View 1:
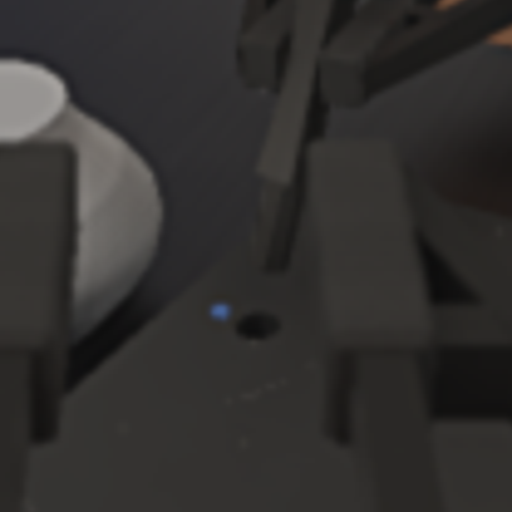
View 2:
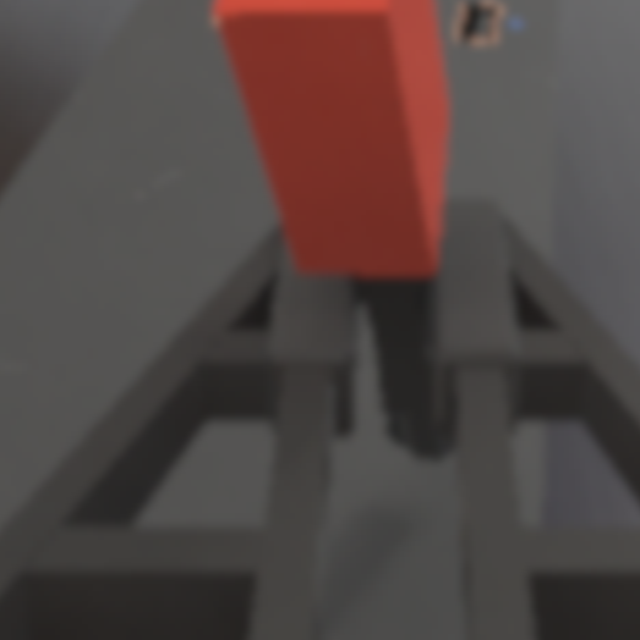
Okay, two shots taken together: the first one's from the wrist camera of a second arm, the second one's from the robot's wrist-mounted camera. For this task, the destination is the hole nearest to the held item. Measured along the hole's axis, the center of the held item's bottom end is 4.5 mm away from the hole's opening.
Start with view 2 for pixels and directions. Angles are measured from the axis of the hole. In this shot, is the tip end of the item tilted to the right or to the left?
It's tilted to the right.
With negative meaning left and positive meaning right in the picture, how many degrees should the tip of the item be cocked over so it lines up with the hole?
-7°
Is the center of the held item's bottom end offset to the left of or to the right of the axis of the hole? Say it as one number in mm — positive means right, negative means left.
1.6
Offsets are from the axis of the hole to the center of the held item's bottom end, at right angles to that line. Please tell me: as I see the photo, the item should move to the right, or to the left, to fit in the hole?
To the left
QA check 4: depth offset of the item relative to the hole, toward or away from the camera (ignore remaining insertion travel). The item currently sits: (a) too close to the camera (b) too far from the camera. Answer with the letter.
a
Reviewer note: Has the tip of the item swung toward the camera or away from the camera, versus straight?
The tip has swung 22° away from the camera.
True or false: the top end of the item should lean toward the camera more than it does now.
False
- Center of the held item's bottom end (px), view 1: [266, 266]
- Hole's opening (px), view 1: [257, 325]
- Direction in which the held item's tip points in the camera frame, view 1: [-0.21, 0.97, 0.10]
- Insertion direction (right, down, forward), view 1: [0.09, 0.93, 0.35]
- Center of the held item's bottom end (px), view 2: [431, 436]
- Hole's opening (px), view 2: [414, 426]
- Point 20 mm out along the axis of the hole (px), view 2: [422, 248]
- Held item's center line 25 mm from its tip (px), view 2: [398, 285]
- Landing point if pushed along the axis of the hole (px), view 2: [429, 474]
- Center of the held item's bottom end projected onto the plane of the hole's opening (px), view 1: [269, 297]
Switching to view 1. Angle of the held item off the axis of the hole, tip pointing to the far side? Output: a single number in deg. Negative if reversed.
-15
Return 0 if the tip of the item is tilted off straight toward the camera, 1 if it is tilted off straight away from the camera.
0
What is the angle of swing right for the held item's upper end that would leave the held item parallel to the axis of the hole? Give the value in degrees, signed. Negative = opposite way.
-18
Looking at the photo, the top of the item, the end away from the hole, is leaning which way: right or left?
right
